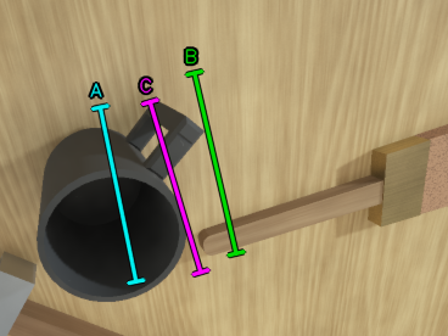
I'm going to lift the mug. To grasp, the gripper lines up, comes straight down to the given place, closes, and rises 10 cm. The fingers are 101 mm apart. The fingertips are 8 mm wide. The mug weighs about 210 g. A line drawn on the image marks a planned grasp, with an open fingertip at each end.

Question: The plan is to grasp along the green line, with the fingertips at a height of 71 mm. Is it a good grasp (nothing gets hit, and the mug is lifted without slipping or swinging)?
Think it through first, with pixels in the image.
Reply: Open fingertips: (194, 73) and (236, 253)
Way in: clear.
The fingers overlap it by 8 mm from their tips.
They only catch its edge, so the first finger pushes it aside.
Answer: No
